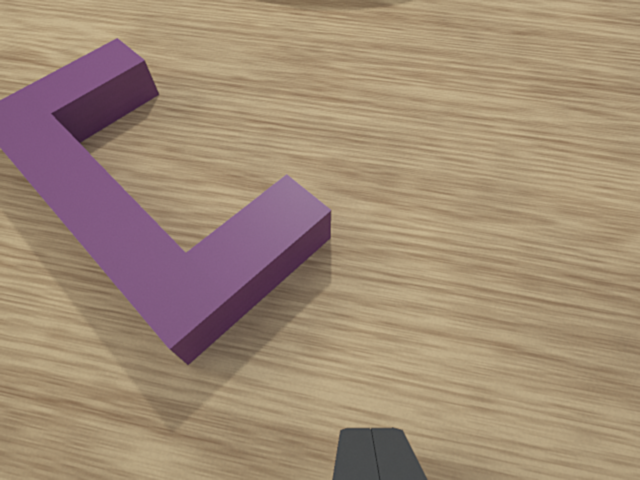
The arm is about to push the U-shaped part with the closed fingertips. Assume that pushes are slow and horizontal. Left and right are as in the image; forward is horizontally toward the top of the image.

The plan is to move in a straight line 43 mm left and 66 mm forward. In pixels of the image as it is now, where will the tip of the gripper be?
(221, 206)

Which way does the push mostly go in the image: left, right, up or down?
up

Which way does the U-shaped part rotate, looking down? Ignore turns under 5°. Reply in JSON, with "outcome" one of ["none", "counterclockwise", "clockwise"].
{"outcome": "counterclockwise"}

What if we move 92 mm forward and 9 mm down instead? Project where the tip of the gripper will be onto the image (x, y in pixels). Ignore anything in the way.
(353, 157)
